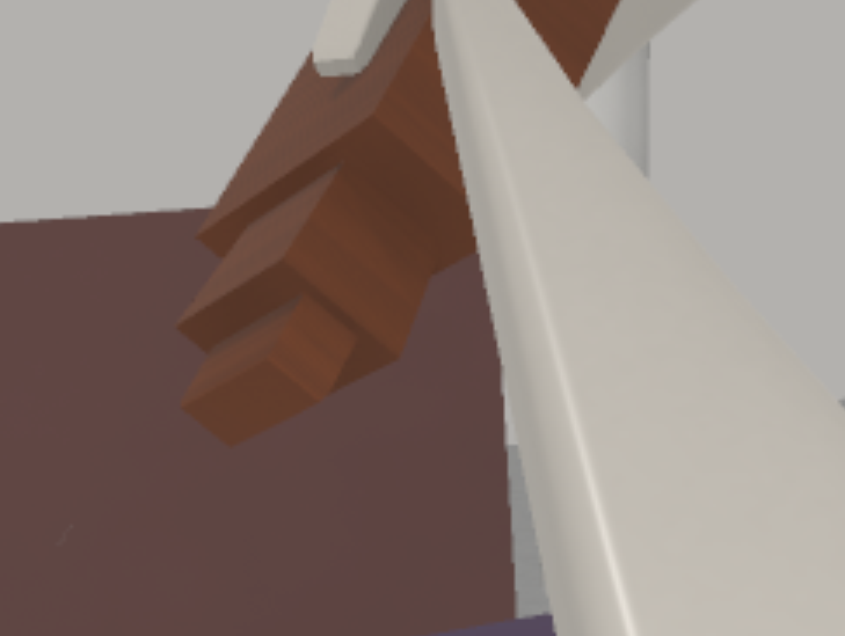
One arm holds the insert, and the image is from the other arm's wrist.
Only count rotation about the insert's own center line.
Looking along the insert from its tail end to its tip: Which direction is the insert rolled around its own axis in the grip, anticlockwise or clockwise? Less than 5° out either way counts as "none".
clockwise

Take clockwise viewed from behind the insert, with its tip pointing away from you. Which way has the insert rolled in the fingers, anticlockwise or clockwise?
clockwise

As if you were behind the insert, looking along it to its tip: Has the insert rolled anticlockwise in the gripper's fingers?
no
